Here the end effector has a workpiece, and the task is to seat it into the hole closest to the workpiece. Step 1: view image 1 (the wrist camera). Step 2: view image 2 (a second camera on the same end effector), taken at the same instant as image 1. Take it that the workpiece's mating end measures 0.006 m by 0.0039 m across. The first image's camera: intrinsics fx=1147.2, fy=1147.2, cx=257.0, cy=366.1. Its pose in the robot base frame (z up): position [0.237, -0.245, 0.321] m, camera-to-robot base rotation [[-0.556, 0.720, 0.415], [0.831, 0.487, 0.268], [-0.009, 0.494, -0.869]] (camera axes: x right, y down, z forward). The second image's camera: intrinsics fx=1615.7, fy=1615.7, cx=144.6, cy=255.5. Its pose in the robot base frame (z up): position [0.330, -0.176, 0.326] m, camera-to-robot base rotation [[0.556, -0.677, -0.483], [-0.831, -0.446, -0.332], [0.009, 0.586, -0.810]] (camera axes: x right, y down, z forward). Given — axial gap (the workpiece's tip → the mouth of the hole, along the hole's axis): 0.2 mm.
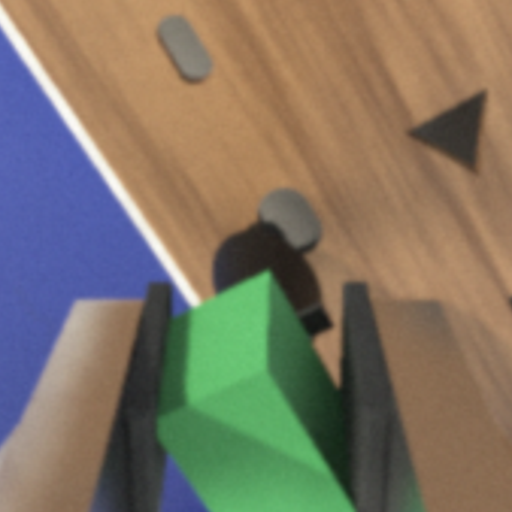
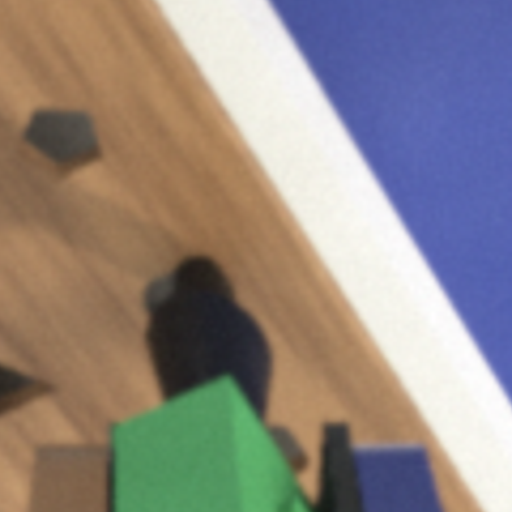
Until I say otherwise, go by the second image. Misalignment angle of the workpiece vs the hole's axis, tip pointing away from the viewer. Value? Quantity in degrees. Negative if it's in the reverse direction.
1
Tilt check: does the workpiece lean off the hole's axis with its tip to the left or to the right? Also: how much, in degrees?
Left, 1°
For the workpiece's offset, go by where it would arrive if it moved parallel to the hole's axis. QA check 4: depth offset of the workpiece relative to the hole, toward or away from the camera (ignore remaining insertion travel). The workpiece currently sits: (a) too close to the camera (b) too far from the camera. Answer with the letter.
a
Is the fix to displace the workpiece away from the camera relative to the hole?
Yes
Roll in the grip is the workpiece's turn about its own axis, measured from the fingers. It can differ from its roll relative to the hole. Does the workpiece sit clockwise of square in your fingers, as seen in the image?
No
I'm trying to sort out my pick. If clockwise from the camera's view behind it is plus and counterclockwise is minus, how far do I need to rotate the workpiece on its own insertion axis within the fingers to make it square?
29°
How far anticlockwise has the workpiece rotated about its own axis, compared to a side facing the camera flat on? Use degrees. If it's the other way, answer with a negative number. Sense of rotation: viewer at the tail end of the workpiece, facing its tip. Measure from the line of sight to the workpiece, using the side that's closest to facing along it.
23
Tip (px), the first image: (269, 248)
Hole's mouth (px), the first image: (290, 222)
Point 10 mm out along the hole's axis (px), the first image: (292, 269)
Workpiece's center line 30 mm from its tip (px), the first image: (262, 436)
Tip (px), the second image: (203, 283)
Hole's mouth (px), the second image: (179, 307)
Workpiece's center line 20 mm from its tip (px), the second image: (219, 458)
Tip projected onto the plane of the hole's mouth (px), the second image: (203, 282)
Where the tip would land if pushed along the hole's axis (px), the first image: (269, 247)
